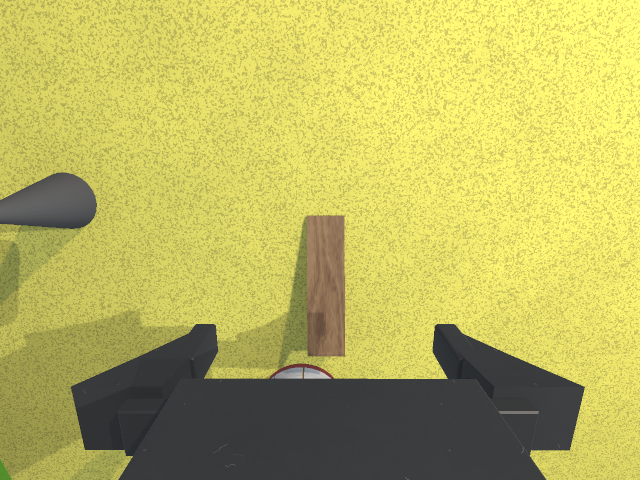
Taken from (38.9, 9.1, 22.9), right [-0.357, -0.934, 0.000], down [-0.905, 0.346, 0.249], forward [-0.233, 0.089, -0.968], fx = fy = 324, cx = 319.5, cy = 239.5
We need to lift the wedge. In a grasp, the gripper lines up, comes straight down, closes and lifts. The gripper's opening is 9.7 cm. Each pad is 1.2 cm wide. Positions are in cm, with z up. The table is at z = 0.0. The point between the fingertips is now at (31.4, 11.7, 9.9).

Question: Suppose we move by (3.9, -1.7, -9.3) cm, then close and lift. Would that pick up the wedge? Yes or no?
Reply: No

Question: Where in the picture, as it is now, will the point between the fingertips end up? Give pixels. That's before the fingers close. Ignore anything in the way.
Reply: (326, 210)

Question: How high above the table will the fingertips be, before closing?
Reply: 0.6 cm
